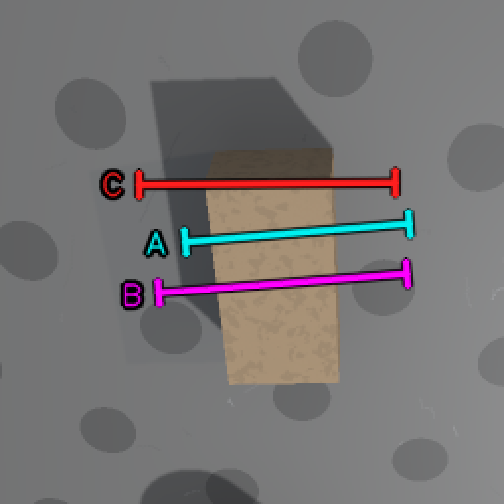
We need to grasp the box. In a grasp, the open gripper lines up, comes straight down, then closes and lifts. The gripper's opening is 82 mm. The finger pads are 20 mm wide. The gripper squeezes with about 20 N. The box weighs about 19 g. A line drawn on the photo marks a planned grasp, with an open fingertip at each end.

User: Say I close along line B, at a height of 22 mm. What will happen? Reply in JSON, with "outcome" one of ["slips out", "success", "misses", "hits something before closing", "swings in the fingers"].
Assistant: {"outcome": "success"}
